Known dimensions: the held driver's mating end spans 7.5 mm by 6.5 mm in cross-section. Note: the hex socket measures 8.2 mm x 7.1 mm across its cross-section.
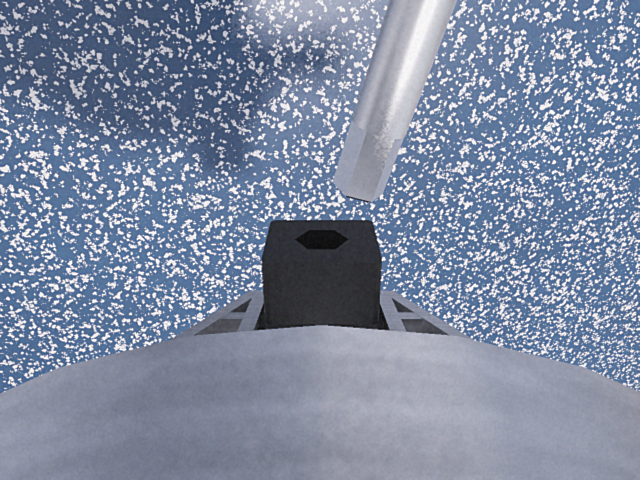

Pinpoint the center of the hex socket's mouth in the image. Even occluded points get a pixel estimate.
(321, 239)
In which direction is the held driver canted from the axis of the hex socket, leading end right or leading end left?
Left
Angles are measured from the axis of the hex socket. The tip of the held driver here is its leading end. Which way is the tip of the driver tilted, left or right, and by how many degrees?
Left, 15 degrees
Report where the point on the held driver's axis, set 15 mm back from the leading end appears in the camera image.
(391, 90)
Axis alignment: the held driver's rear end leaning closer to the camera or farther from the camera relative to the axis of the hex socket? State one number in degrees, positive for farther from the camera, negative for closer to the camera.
-8
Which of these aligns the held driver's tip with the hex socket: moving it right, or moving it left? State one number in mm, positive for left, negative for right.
5.1
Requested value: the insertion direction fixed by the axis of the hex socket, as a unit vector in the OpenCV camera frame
[0.00, 0.91, 0.41]
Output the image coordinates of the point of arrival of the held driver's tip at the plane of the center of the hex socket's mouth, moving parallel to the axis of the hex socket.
(355, 239)
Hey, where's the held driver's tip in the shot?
(356, 190)
